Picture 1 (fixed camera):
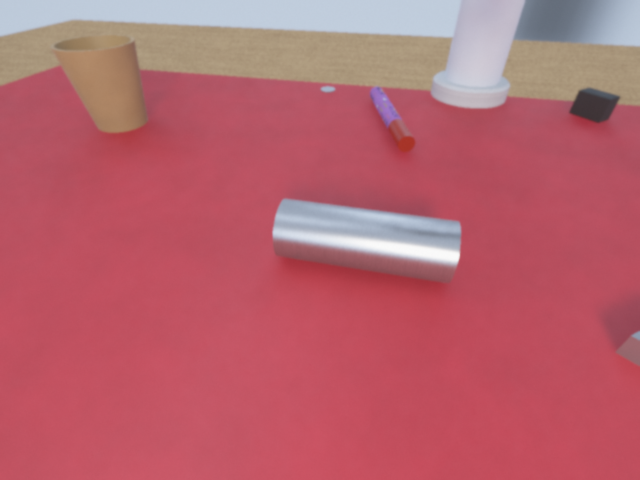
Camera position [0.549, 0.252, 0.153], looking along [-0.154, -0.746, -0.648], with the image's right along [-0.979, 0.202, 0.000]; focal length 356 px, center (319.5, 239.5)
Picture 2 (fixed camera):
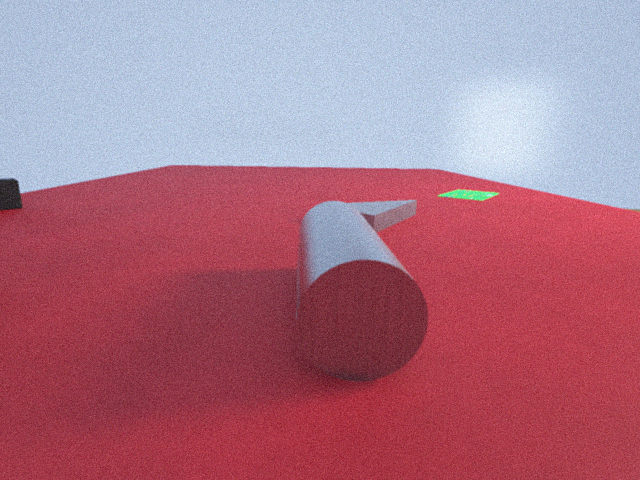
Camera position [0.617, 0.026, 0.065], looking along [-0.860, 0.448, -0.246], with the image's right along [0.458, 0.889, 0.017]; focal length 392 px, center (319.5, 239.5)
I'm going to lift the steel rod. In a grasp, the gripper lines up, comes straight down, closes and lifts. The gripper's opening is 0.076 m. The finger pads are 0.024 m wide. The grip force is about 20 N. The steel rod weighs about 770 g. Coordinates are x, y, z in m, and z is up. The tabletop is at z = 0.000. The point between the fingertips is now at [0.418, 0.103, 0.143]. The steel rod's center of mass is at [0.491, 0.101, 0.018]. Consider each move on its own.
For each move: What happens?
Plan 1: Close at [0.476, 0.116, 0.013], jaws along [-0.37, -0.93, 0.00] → It's held firmly, and lifts cleanly.
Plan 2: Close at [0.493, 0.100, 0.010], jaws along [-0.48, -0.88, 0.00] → It's held firmly, and lifts cleanly.
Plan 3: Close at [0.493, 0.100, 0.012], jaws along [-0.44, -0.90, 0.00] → It's held firmly, and lifts cleanly.
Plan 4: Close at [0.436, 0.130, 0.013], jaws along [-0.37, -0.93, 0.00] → A finger catches its edge, and pushes it aside.
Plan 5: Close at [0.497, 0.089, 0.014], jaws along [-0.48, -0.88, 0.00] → It's held firmly, and lifts cleanly.
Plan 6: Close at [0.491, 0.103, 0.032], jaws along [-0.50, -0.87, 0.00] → It slips out of the fingers as they lift.
